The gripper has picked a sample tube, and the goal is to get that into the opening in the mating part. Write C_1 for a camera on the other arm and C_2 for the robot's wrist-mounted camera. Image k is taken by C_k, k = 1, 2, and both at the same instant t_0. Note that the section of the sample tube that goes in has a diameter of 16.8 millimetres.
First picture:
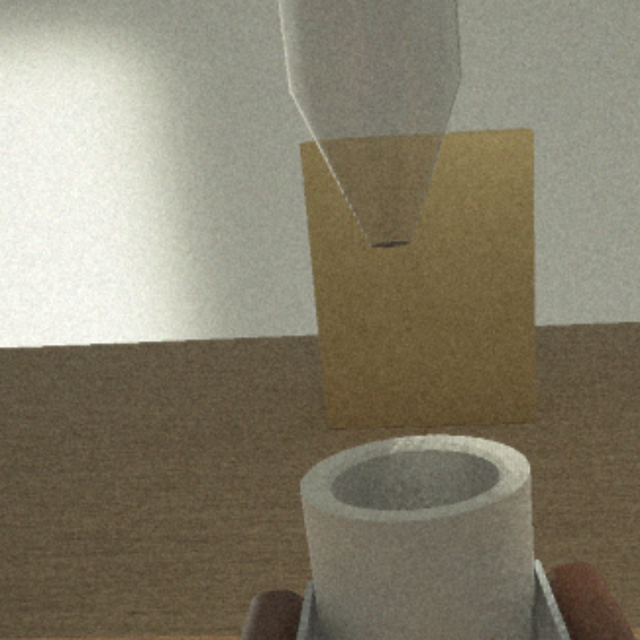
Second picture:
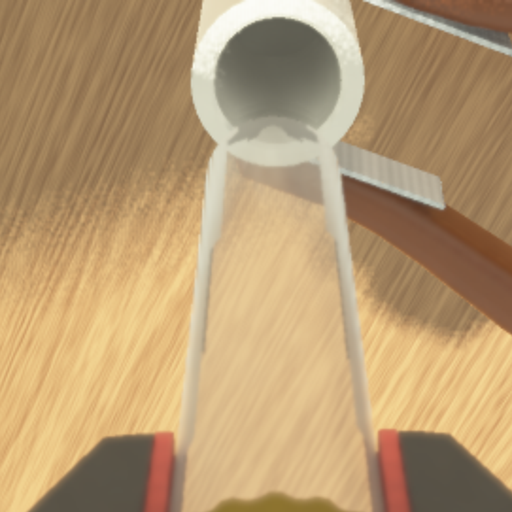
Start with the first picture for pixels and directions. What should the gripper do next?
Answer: It's lined up and straight, so guide it straight in.
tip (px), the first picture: [390, 244]
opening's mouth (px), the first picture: [414, 473]
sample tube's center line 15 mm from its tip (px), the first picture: [376, 86]
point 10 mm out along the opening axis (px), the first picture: [407, 388]
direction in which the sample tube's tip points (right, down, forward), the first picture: [0.08, 0.92, 0.38]
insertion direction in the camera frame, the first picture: [0.08, 0.92, 0.38]
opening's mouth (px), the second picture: [277, 83]
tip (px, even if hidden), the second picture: [272, 141]
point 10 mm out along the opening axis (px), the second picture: [277, 104]
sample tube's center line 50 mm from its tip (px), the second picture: [274, 307]
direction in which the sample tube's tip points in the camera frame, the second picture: [0.03, -0.54, 0.84]
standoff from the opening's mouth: 25.2 mm
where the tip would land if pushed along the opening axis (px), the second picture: [272, 84]
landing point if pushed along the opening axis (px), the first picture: [411, 471]
